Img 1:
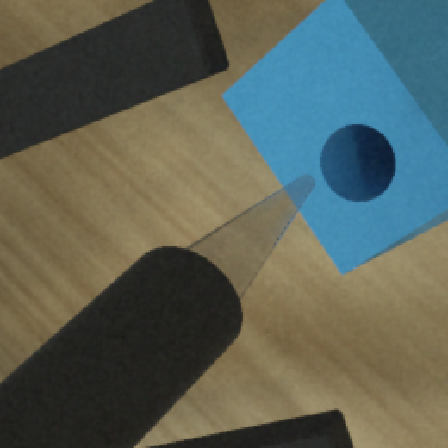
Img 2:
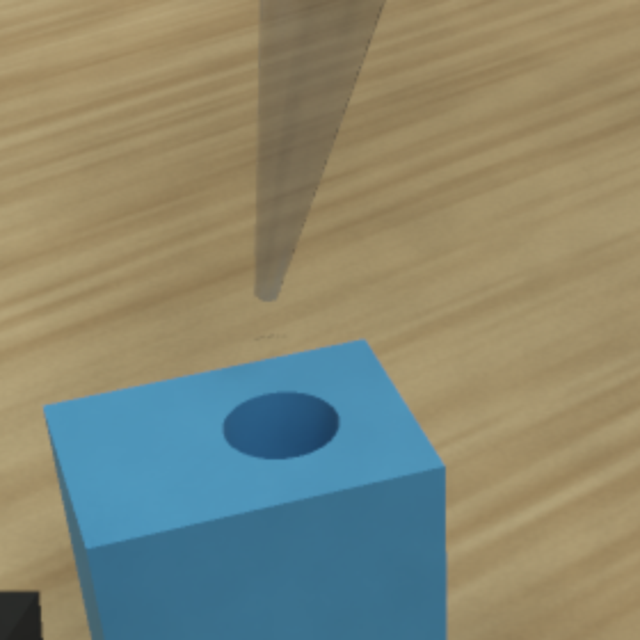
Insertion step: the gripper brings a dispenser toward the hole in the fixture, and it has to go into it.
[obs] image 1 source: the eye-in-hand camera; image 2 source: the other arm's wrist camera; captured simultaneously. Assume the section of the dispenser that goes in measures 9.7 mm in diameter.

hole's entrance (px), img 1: [357, 163]
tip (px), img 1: [307, 181]
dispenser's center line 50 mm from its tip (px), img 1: [70, 412]
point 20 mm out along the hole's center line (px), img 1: [268, 200]
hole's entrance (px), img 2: [281, 424]
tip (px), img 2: [265, 295]
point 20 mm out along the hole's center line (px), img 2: [261, 214]
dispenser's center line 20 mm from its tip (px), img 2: [309, 62]
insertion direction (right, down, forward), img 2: [0.03, 0.77, 0.63]
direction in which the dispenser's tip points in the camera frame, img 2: [-0.21, 0.76, 0.62]
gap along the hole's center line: 12 mm
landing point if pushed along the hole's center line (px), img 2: [277, 420]
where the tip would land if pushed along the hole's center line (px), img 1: [360, 159]
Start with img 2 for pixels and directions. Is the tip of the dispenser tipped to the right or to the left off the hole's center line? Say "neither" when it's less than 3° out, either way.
left
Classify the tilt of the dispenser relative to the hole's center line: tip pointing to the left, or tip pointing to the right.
left
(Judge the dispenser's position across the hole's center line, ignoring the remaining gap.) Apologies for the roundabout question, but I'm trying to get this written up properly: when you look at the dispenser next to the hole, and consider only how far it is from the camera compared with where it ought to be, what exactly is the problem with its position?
It's too far from the camera
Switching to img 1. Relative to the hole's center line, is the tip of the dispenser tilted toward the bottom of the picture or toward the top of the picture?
up
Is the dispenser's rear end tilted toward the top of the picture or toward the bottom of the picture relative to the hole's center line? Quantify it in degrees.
down, 14°
